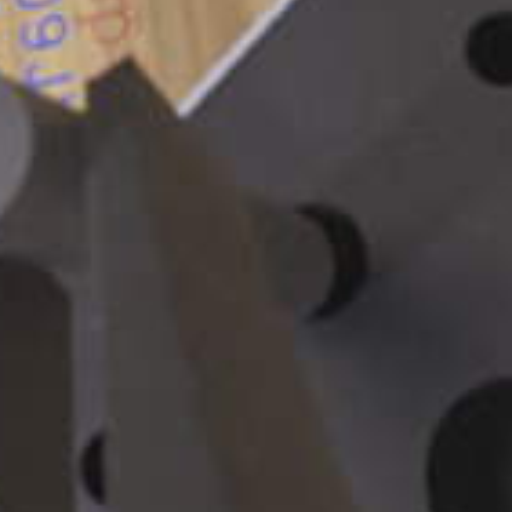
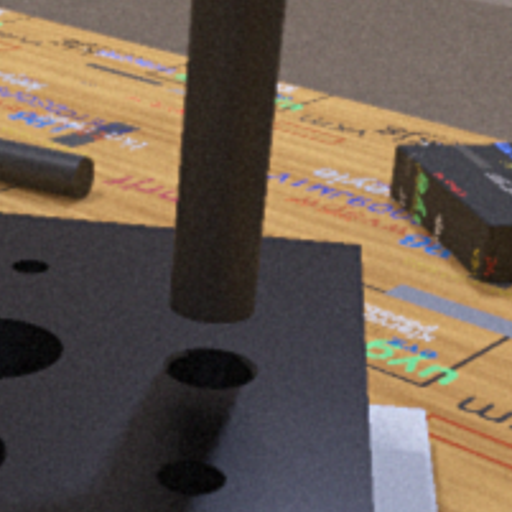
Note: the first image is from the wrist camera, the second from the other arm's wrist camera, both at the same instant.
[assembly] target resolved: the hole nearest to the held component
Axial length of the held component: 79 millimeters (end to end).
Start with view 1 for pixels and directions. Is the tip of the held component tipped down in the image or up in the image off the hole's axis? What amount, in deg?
Up, 1 degree

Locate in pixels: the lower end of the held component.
[277, 266]

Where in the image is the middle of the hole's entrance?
[308, 259]

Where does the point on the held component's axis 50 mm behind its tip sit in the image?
[105, 203]

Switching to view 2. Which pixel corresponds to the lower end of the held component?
[211, 307]

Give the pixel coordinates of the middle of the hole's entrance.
[210, 368]

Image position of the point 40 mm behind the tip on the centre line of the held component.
[235, 40]

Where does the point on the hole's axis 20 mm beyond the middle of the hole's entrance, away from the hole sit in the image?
[220, 245]

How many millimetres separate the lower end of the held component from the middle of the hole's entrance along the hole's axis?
9.2 mm

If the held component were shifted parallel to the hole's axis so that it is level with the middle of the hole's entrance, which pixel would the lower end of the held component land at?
[207, 361]

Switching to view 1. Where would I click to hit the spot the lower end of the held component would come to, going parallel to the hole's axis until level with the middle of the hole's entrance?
[300, 275]
